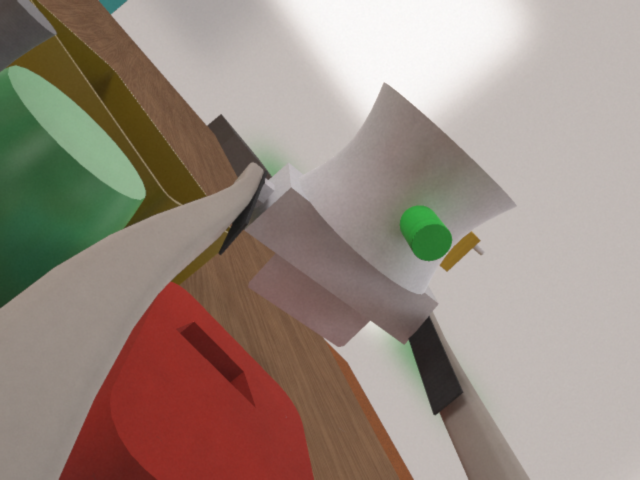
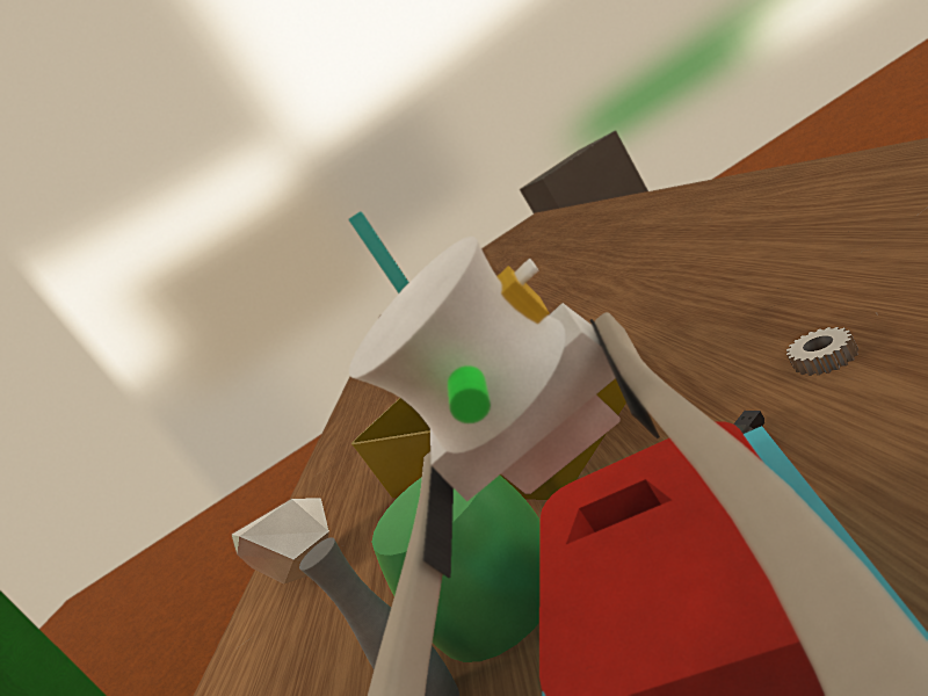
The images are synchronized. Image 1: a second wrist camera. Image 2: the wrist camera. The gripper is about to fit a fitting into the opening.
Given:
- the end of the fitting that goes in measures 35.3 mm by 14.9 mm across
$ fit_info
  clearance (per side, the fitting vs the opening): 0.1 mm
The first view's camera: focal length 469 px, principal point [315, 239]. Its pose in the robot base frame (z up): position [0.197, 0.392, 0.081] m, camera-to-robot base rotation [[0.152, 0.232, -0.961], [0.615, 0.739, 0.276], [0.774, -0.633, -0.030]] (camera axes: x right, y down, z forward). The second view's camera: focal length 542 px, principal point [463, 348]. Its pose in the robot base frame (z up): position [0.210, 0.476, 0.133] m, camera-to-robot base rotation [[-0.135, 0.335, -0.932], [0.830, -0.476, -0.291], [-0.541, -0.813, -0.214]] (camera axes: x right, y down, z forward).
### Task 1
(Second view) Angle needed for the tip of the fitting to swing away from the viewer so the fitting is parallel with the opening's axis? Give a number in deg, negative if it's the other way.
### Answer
-9

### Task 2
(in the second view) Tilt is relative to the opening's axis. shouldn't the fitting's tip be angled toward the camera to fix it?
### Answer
yes

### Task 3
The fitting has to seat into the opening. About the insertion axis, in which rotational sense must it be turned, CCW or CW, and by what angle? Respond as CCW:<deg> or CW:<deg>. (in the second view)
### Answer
CW:6

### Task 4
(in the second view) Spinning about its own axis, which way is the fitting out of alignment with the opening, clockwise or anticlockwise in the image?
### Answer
It's out anticlockwise.

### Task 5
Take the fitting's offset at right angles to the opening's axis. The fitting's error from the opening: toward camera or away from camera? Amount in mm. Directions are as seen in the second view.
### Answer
Toward camera, 5 mm.

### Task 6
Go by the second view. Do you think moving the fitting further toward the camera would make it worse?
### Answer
Yes
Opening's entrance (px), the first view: [218, 358]
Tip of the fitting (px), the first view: [293, 304]
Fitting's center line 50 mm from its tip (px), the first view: [413, 181]
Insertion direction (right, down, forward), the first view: [-0.77, 0.63, 0.03]
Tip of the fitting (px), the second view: [568, 444]
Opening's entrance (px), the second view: [614, 508]
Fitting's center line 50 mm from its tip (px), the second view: [447, 337]
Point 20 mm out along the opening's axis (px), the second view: [583, 459]
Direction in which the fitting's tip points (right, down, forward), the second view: [0.71, 0.62, 0.34]
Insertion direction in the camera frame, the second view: [0.54, 0.81, 0.21]
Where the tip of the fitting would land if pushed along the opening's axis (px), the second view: [616, 519]
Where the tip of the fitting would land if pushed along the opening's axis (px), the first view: [217, 366]

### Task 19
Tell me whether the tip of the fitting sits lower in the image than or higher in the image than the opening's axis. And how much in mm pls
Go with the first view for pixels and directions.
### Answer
Lower, 2 mm

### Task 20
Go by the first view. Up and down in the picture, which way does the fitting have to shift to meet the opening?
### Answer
Up
